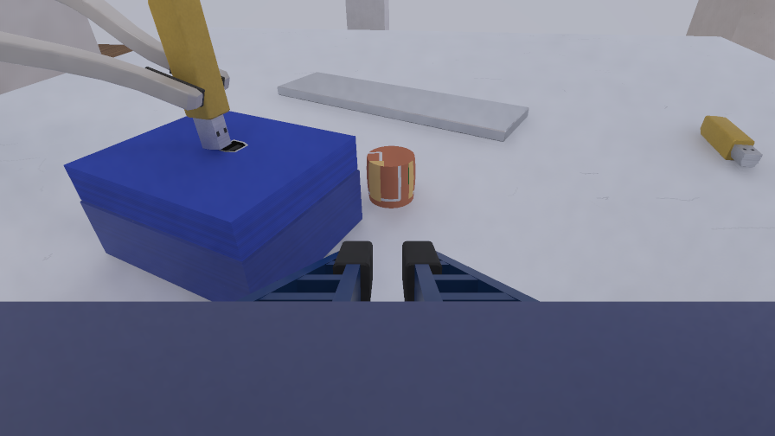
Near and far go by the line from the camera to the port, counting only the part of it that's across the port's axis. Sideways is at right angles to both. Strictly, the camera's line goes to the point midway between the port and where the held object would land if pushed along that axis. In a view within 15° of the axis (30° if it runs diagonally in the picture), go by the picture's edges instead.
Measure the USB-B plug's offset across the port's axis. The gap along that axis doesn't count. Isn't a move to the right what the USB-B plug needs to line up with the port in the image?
Yes
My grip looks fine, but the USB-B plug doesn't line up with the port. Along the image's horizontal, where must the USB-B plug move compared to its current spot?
To the right of it.
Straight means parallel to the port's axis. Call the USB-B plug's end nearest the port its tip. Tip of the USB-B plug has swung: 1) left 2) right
2
